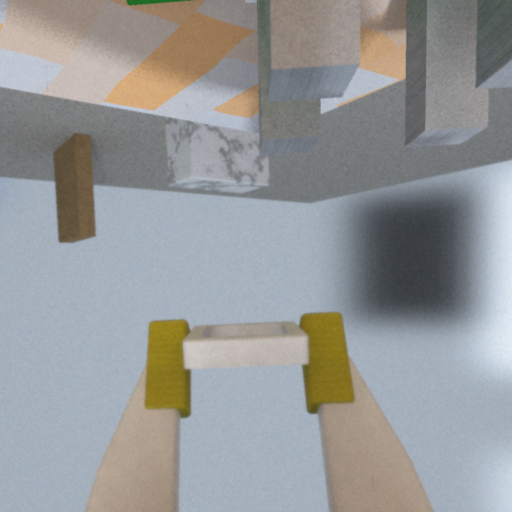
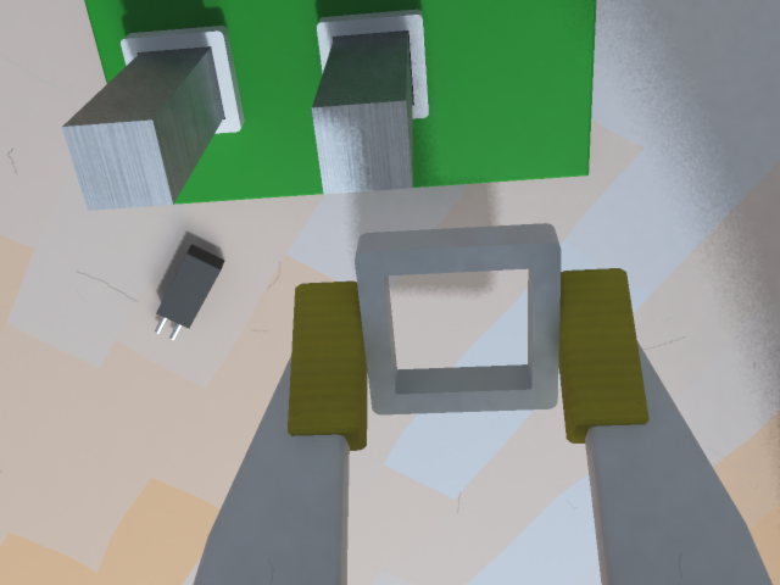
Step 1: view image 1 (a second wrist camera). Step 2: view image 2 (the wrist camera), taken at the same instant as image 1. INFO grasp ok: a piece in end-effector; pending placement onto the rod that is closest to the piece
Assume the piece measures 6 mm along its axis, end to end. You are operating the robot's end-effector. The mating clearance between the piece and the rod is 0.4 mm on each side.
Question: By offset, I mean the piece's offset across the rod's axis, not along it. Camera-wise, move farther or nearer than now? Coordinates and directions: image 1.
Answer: Farther
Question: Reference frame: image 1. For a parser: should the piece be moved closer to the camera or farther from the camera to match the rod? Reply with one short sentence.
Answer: It should be moved farther from the camera.
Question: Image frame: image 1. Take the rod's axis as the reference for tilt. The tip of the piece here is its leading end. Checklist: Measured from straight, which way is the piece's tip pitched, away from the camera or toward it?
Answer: The tip is pitched 2° toward the camera.
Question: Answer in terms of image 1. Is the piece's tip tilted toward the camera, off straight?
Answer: Yes.
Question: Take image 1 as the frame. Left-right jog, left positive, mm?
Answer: -16 mm
